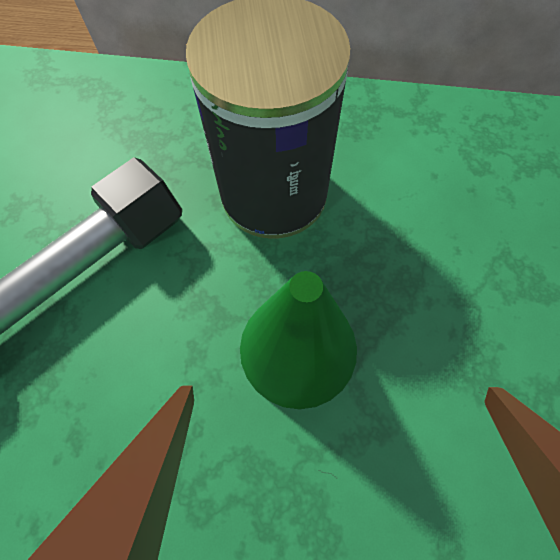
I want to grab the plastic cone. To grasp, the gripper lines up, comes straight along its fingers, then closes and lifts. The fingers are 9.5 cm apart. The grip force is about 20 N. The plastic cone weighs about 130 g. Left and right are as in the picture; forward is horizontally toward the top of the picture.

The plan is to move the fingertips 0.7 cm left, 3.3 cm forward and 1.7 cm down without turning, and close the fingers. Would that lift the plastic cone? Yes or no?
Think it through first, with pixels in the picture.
Open fingertips: (192, 313) and (432, 314)
Their height above the table: 8.3 cm
Way in: clear.
The fingers overlap it by 0.5 cm from their tips.
They meet a corner or a slope.
That's too steep for friction to hold.
Answer: No

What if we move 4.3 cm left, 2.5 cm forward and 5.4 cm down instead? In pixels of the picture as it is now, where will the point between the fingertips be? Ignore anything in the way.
(230, 354)

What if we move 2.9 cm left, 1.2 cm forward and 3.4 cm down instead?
(256, 375)
